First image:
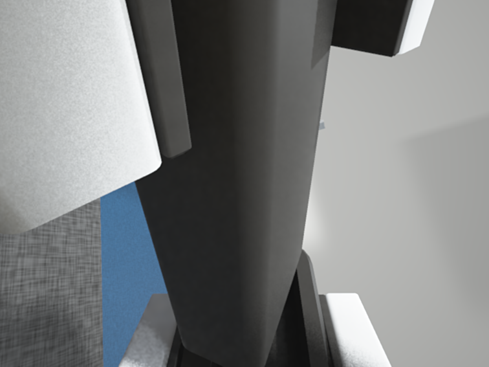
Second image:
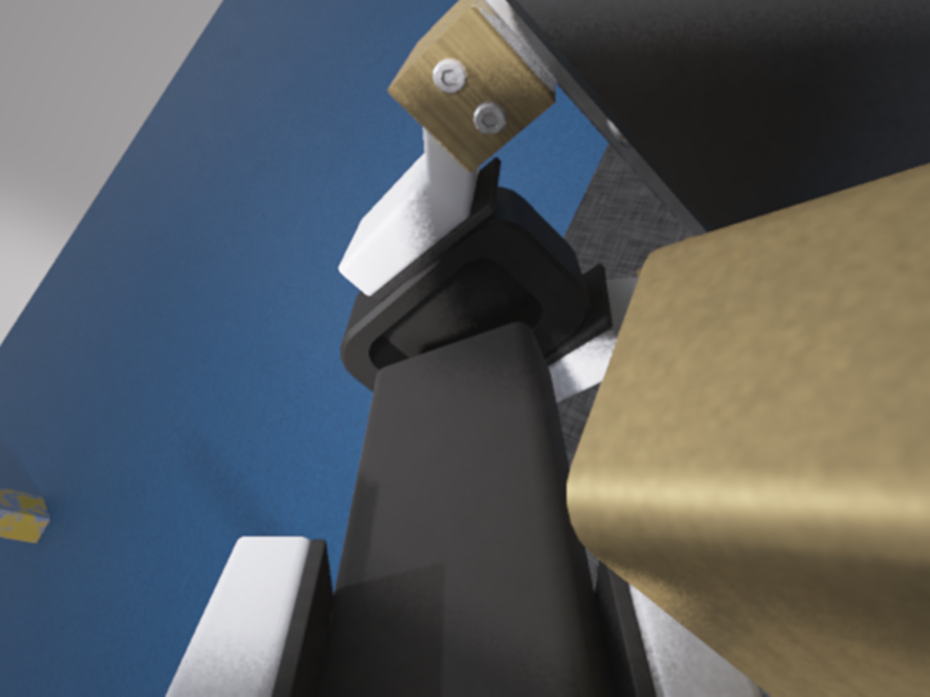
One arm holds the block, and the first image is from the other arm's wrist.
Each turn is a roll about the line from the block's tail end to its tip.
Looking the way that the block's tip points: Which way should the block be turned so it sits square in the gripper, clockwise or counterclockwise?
clockwise
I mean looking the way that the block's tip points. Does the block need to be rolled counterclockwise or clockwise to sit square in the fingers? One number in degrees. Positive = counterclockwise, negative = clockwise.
-22
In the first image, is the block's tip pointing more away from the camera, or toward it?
away
